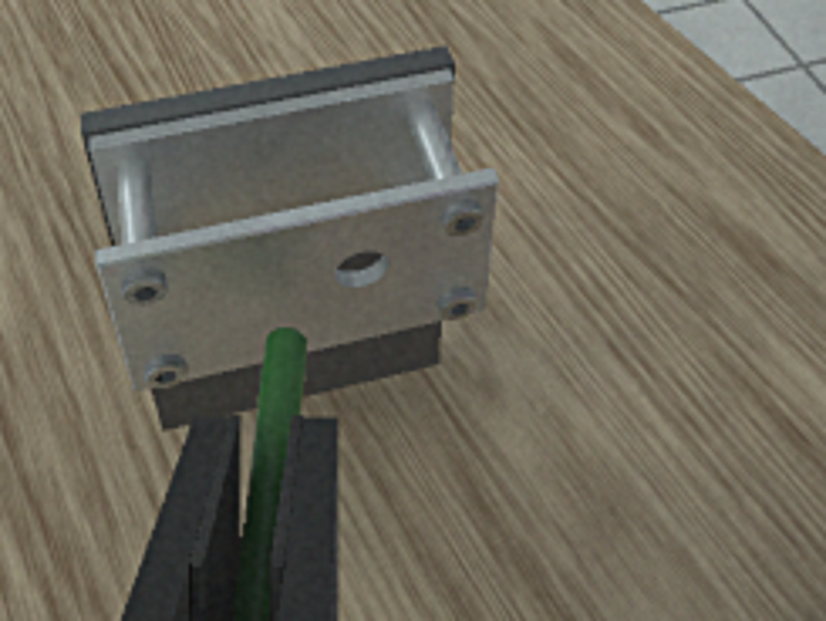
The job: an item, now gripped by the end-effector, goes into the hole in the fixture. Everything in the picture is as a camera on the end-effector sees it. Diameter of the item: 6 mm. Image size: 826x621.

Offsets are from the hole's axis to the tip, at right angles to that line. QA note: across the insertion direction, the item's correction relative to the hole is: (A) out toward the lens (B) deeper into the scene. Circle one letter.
A
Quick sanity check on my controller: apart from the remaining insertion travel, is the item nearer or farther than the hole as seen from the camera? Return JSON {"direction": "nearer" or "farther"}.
{"direction": "farther"}
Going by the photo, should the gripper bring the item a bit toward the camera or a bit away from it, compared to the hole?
A bit toward the camera, 3 mm.
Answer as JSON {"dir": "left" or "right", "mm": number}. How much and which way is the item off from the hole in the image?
{"dir": "left", "mm": 13}
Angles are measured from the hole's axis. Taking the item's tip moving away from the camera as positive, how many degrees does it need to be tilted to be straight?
7°
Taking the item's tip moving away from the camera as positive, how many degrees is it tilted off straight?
-7°
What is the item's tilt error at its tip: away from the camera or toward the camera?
The tip is off by 7° toward the camera.
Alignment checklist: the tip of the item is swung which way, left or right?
right
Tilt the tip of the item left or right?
Left
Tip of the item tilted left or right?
Right
